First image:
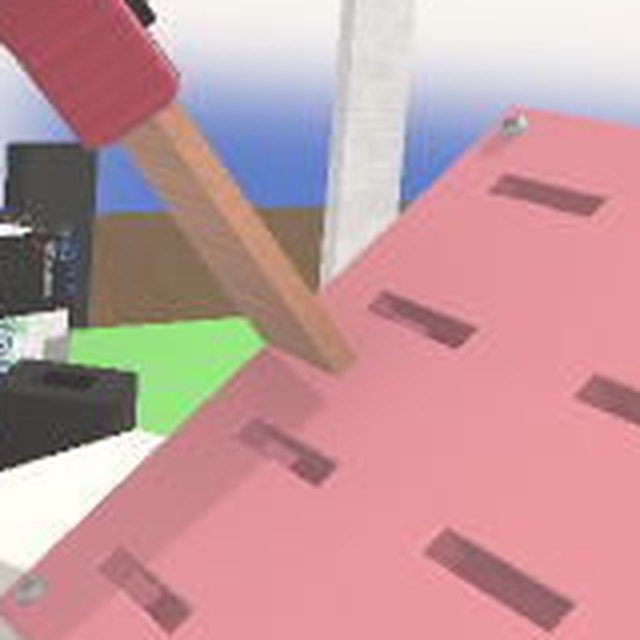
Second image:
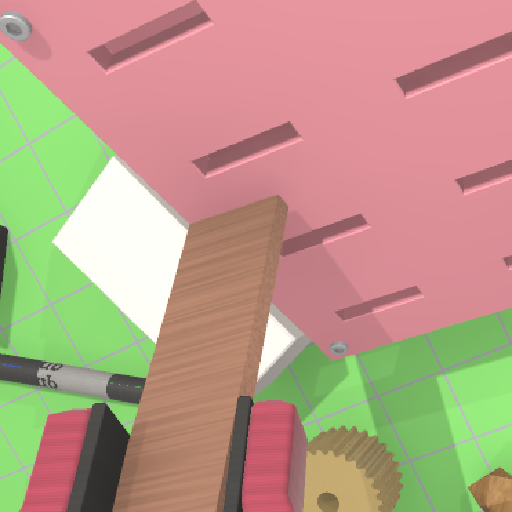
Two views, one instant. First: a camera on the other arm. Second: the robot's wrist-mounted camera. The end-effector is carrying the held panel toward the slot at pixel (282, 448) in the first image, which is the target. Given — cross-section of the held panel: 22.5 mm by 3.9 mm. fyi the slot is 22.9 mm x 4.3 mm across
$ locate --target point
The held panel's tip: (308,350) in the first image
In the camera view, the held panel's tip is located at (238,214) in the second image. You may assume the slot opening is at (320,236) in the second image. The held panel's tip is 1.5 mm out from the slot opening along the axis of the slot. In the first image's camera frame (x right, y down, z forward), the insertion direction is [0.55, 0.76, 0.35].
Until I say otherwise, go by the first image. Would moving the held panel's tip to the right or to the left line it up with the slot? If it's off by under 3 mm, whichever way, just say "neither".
left
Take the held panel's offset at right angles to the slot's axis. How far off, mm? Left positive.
-11.2 mm
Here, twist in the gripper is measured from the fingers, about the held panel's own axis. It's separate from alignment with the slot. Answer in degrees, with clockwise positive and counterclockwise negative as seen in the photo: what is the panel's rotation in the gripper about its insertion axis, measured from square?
-23°
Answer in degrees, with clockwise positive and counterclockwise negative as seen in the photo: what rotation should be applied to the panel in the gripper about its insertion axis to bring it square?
+23°
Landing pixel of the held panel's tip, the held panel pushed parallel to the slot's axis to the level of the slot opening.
(313,357)
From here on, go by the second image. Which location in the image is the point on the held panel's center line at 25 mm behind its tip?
(217,307)
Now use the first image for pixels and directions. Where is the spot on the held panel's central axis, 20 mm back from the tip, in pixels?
(236,249)
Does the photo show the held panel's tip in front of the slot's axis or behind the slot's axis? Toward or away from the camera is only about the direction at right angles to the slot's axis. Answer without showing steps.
behind
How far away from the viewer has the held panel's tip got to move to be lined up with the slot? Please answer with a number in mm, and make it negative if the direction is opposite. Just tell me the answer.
-14.2
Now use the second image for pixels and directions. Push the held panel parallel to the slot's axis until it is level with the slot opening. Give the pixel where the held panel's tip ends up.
(239,209)
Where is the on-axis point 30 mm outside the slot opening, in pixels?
(310,345)
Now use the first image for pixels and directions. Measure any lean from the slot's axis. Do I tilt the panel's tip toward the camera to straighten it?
No.
